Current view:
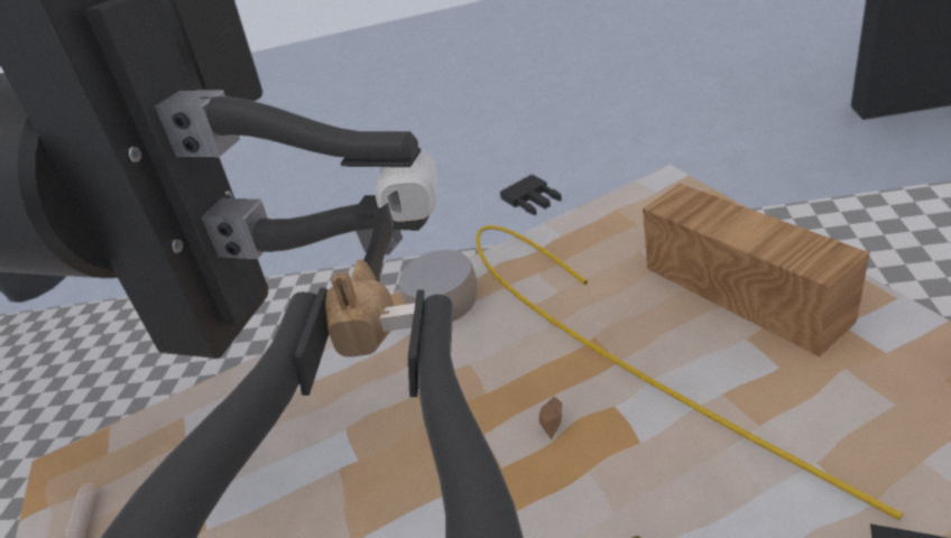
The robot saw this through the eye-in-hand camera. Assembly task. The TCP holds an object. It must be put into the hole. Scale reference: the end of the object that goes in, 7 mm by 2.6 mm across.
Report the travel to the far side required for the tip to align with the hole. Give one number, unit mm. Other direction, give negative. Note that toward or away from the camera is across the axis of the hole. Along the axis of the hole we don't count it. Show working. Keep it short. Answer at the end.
Tip at (387, 212), hole at (394, 202)
Gap along the axis ≈ 8.3 mm
Pushed straight in, it lands at (389, 198)
Its miss has a component of 3.3 px to the near side
Scale that way ≈ 2.92 px/mm
Offset = 3.3 / 2.92 = 1.1 mm
Final answer: 1.1
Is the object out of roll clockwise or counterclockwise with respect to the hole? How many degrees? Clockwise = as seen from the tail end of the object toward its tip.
counterclockwise, 4°
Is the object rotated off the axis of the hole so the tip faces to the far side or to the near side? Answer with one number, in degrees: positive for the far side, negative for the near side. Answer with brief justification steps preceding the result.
If it were straight, the object would be seen about 31° from end-on
It's seen about 28° from end-on
Its tail end leans 31 - 28 = 3° to the near side, so its tip points to the far side
Final answer: 3
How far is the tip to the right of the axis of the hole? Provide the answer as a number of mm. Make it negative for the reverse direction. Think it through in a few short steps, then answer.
Tip at (387, 212), hole at (394, 202)
Gap along the axis ≈ 8.3 mm
Pushed straight in, it lands at (389, 198)
Its miss has a component of 5.6 px left
Scale that way ≈ 3.41 px/mm
Offset = 5.6 / 3.41 = 1.6 mm
Final answer: -1.6
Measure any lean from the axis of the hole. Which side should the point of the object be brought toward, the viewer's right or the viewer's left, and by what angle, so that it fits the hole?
The viewer's left, 2°
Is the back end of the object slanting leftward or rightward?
It slants leftward.
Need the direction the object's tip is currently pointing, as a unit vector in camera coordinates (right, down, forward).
[0.00, -0.53, 0.85]
